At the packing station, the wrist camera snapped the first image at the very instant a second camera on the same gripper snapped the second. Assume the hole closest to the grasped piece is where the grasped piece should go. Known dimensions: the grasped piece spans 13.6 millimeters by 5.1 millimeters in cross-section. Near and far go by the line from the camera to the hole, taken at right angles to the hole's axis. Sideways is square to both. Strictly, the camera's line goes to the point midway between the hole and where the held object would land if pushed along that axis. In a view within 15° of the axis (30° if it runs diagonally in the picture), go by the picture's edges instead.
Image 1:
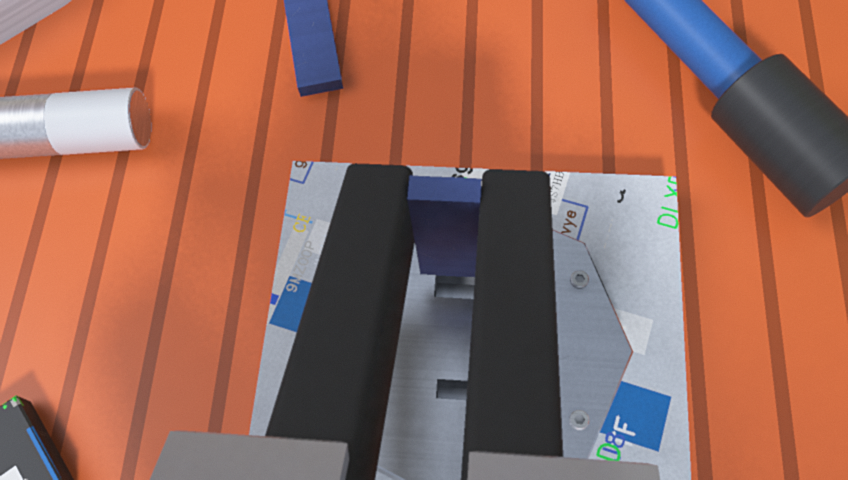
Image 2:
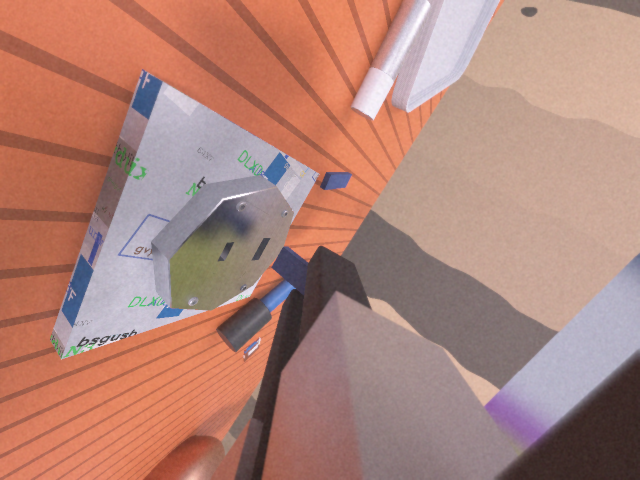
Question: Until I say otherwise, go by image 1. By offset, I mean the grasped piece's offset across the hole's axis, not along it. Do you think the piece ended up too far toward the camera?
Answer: No

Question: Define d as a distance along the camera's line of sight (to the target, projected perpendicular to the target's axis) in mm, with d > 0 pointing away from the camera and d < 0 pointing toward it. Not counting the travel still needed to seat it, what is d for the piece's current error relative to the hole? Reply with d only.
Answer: 1

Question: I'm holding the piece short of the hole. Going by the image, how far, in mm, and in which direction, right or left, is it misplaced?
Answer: 3 mm, left
